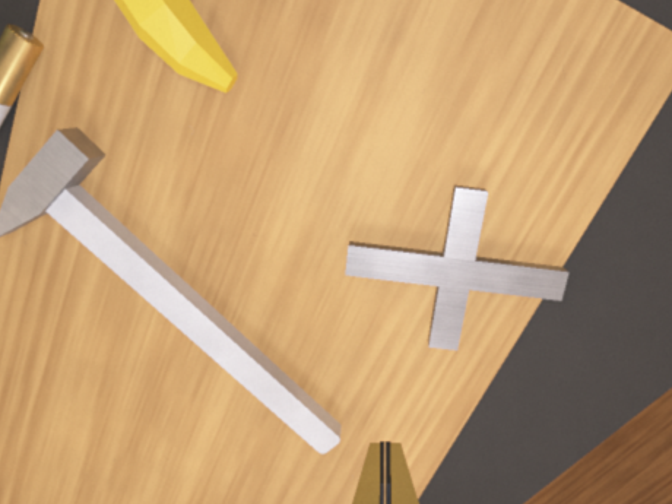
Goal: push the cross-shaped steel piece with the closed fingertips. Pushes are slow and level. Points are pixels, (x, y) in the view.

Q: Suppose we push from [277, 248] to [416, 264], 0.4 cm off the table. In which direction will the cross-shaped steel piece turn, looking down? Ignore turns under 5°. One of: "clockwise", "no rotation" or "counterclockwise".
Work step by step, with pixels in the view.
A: In the view, it goes mostly right.
The center of mass is at [455, 270].
The push's line passes through the center of mass.
Pushing right, through the center of mass, slides it with almost no turn.
Answer: no rotation
